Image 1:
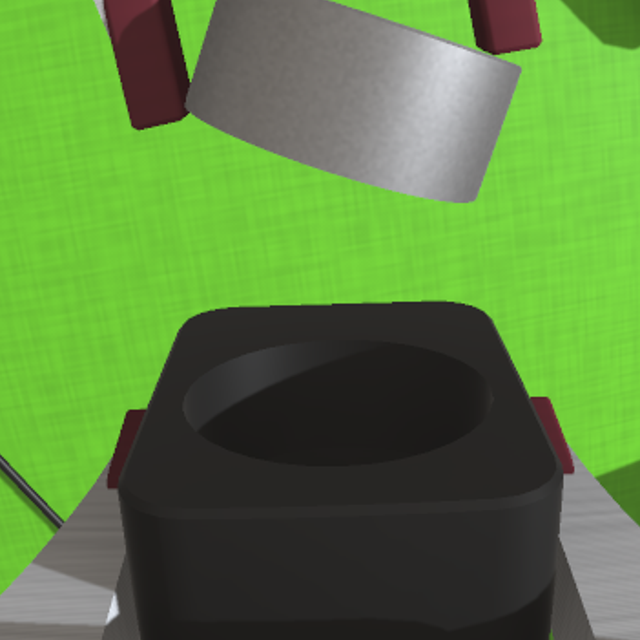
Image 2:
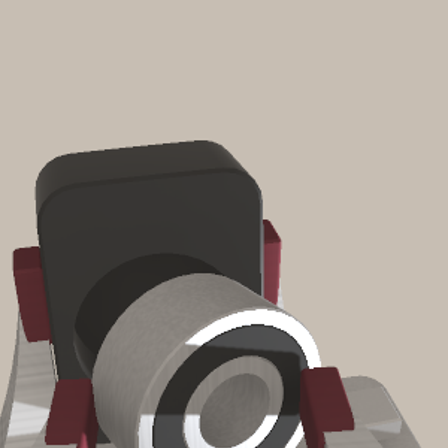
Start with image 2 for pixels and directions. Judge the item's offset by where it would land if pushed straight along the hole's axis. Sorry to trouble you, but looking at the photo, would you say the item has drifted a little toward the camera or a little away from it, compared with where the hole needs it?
toward
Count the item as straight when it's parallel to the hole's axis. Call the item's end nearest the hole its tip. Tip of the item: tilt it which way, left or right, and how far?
19° to the right
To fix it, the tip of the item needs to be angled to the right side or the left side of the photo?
It needs to be angled to the right side.
